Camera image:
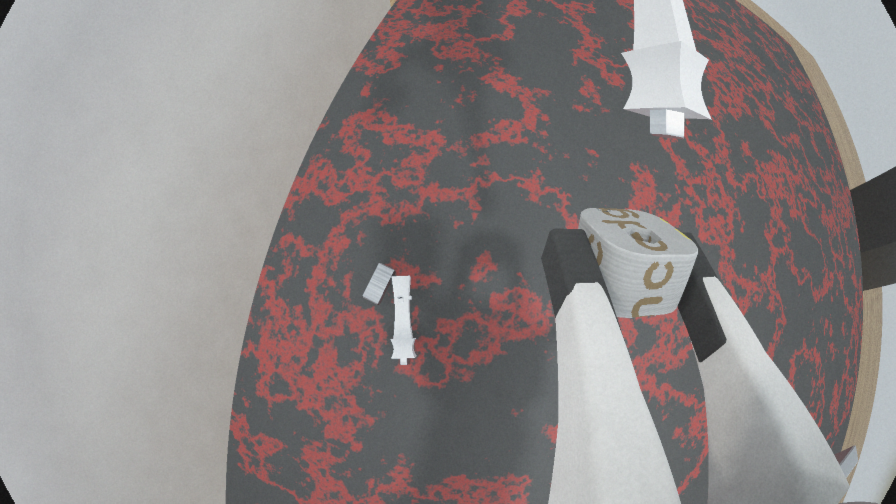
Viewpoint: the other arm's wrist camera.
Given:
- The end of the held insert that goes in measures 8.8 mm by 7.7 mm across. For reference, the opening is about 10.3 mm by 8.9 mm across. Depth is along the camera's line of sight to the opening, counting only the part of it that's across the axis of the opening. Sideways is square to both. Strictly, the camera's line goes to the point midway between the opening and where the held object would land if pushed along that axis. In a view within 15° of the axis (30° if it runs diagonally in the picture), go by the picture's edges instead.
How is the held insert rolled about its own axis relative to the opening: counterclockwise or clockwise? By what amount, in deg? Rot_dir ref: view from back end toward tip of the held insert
Counterclockwise, 17°
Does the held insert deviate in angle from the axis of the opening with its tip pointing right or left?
Right
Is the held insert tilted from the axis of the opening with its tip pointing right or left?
Right
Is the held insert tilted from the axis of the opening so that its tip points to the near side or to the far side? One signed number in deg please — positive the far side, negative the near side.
-7
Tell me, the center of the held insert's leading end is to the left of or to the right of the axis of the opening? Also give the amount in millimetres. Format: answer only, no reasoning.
Right, 1 mm
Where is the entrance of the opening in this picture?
[642, 234]
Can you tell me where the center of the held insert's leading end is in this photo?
[667, 136]
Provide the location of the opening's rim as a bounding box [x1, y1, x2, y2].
[623, 225, 661, 243]
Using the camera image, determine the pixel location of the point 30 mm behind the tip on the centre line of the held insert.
[659, 10]
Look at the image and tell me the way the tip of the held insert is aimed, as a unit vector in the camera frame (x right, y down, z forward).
[0.01, 0.95, 0.31]
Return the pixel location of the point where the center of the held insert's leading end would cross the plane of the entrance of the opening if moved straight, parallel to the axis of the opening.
[647, 234]
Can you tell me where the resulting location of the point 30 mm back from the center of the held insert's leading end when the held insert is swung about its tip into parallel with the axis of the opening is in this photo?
[673, 5]
